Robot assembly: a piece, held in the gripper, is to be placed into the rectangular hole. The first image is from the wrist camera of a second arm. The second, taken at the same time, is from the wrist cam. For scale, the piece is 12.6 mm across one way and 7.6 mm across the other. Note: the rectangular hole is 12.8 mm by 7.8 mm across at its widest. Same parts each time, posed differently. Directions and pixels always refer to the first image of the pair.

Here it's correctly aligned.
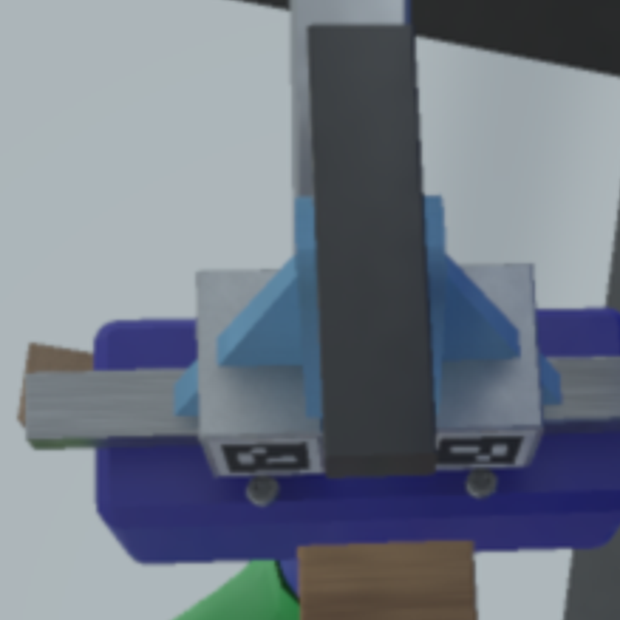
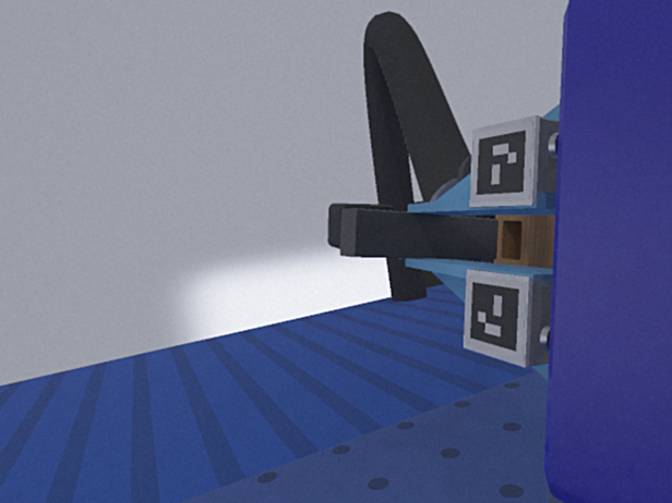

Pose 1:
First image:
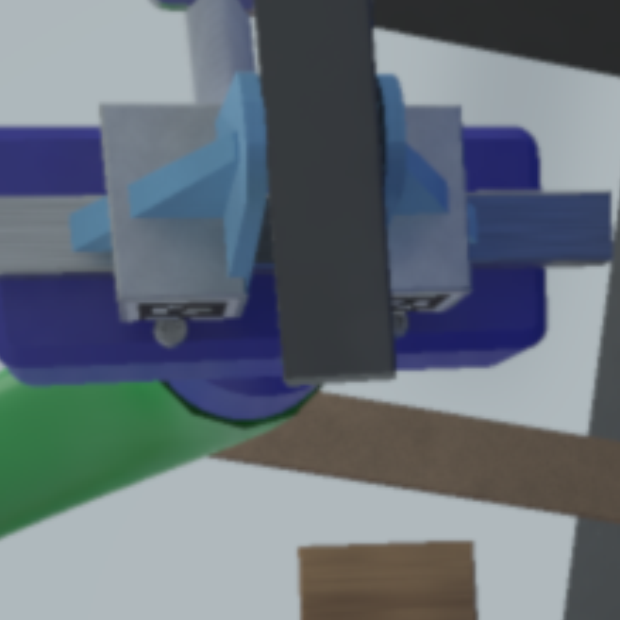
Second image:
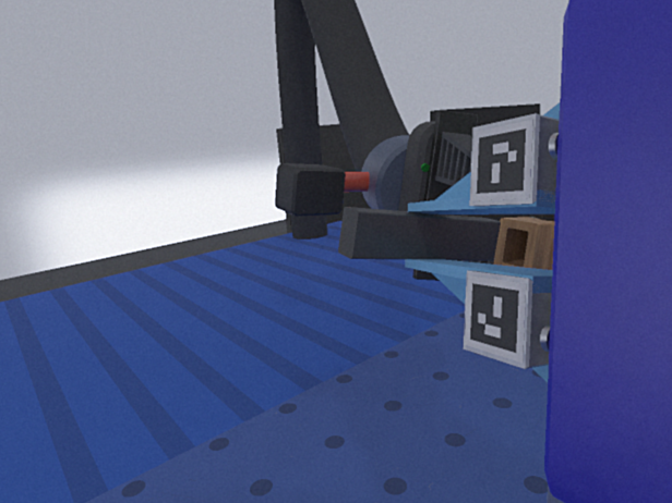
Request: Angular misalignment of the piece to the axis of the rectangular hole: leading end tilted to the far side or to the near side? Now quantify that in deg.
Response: Far side, 16 degrees
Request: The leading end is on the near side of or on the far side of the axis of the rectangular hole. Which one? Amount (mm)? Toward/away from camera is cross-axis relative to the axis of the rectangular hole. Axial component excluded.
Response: 0 mm
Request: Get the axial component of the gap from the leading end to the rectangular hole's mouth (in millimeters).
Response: 21 mm

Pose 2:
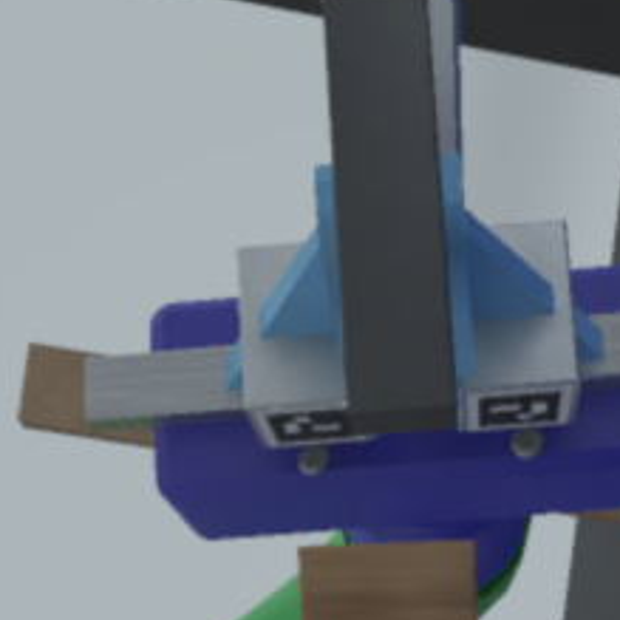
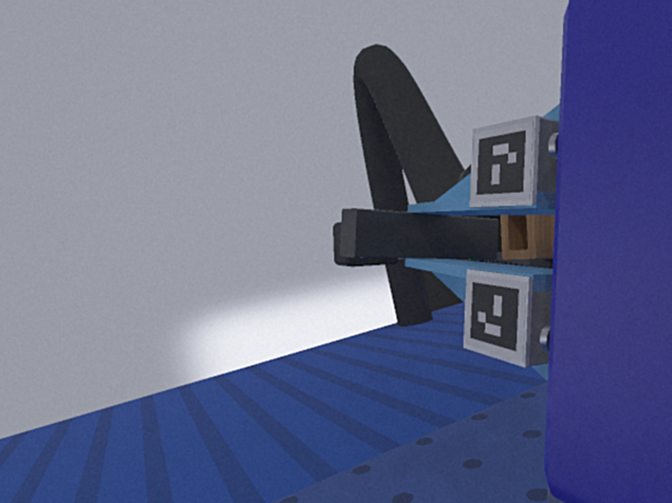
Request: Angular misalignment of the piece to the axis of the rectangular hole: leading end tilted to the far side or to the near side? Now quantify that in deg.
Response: 0 degrees
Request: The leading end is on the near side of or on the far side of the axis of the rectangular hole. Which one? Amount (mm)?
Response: Far side, 2 mm
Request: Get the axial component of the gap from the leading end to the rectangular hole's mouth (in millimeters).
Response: 17 mm

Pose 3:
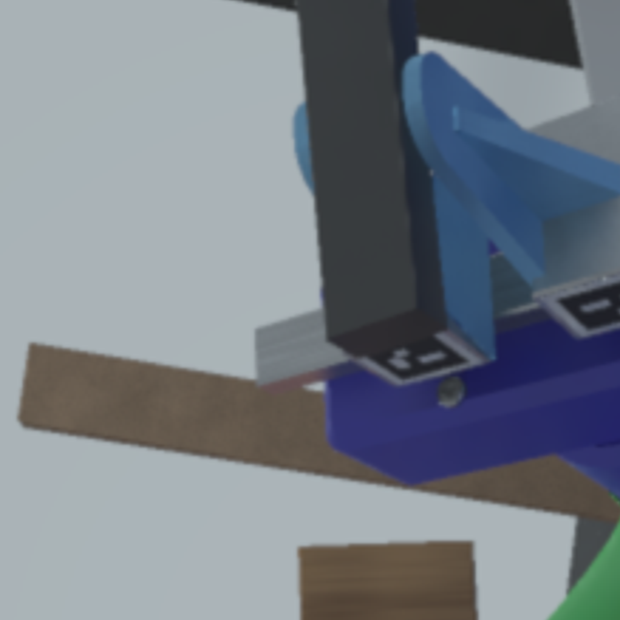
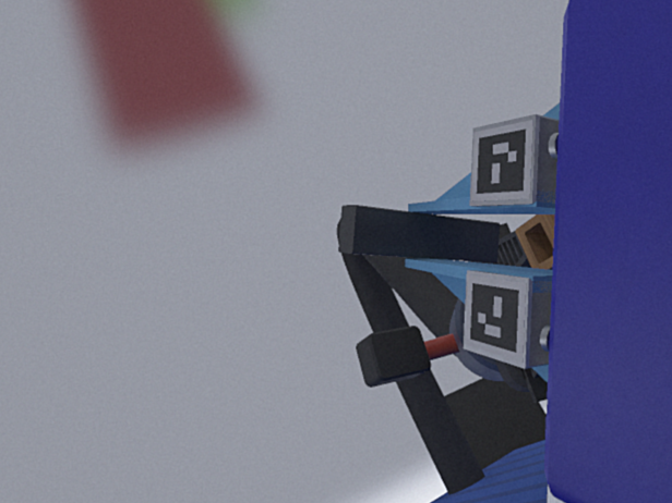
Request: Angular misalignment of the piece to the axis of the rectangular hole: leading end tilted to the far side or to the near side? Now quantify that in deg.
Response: 0 degrees
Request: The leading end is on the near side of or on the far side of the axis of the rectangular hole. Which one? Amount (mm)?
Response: Far side, 2 mm
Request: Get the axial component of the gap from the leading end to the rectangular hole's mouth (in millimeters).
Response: 27 mm

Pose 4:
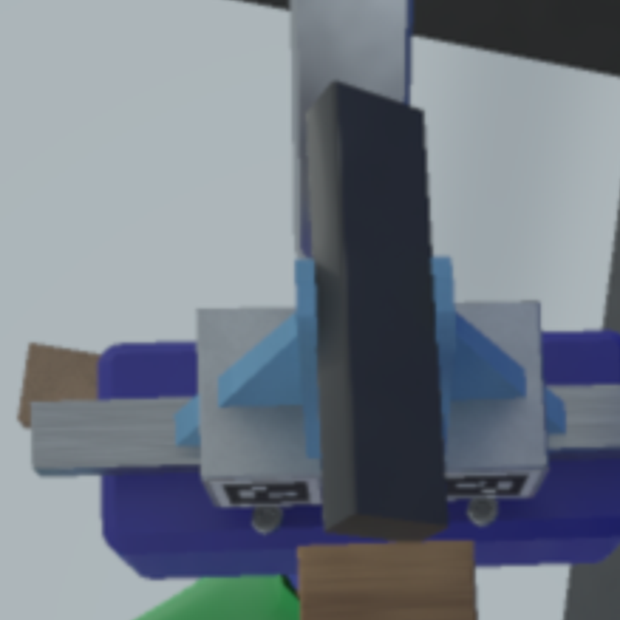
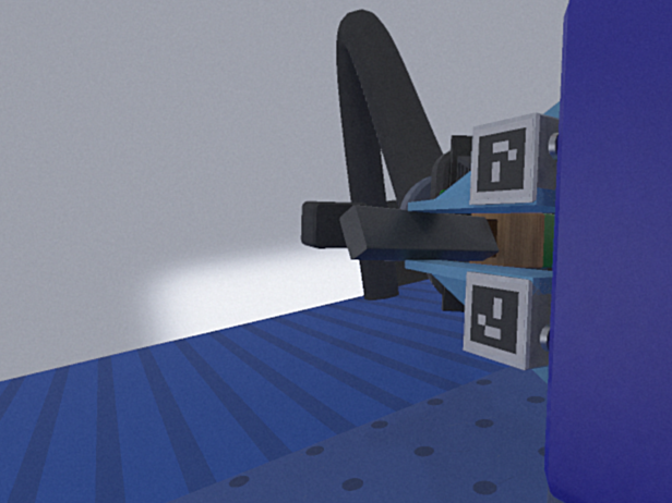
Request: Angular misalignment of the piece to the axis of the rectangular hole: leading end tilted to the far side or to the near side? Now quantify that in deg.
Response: Near side, 1 degree
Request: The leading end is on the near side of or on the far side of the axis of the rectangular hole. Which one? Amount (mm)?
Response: Far side, 2 mm
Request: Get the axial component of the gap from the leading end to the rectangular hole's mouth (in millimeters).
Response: 4 mm

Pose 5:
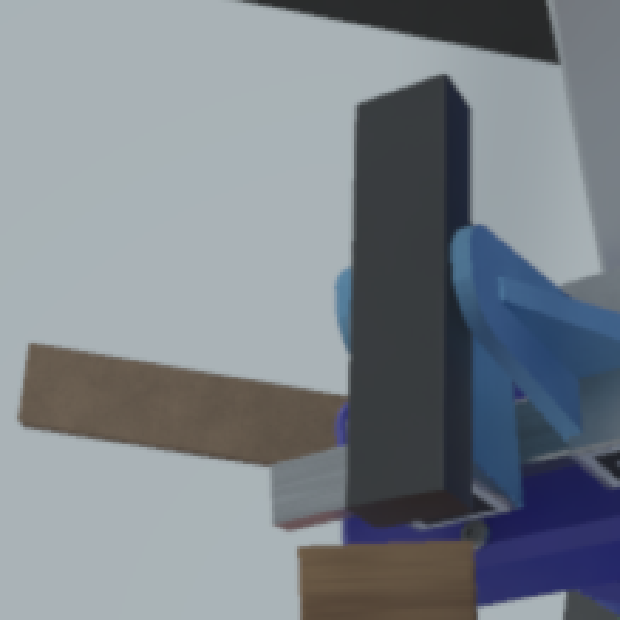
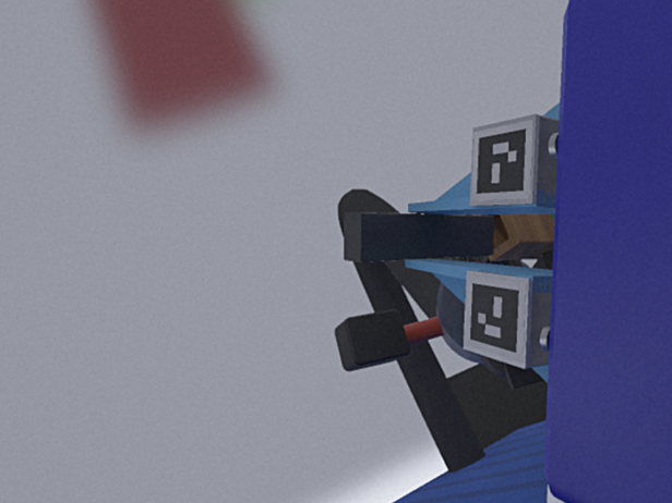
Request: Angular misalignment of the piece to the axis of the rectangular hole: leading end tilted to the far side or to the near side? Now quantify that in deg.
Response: Near side, 5 degrees
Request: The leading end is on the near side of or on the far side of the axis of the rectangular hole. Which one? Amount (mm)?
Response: 0 mm
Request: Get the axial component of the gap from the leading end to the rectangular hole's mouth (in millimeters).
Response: 5 mm
